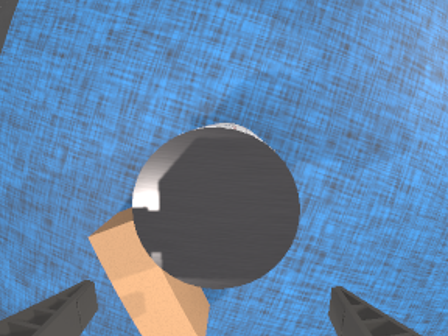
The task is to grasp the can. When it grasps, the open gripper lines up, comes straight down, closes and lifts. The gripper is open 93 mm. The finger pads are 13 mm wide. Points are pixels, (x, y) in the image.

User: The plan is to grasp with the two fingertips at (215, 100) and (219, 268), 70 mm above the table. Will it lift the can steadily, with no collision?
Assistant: Yes
